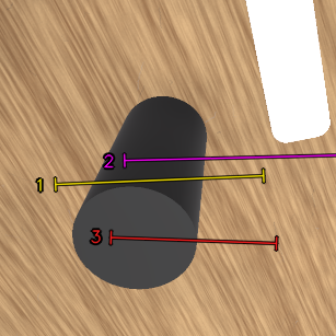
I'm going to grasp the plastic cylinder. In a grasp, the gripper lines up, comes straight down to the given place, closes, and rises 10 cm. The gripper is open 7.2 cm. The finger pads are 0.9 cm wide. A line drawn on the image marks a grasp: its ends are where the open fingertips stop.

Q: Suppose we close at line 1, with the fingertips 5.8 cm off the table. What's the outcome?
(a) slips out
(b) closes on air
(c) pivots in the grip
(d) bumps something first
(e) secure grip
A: e
